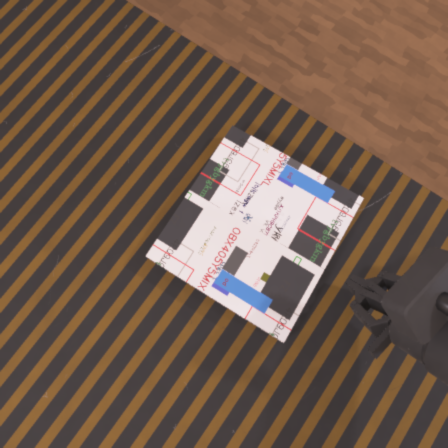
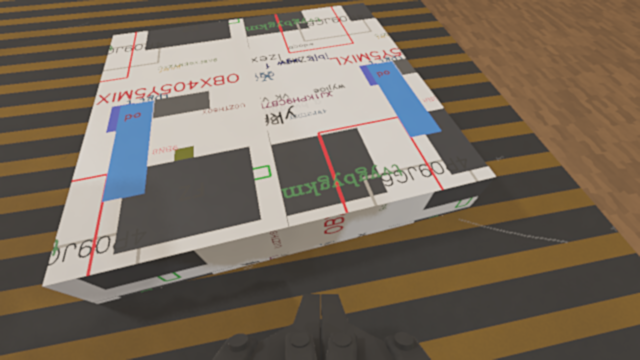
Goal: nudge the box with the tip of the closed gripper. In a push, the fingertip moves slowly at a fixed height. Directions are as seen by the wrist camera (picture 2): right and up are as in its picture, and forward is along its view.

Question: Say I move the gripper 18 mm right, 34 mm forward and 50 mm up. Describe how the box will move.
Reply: It slides, and turns counterclockwise by about 10° (seen from above).

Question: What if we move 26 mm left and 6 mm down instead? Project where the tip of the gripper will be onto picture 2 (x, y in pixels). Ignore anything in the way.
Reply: [242, 335]

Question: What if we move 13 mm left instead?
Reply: [281, 318]
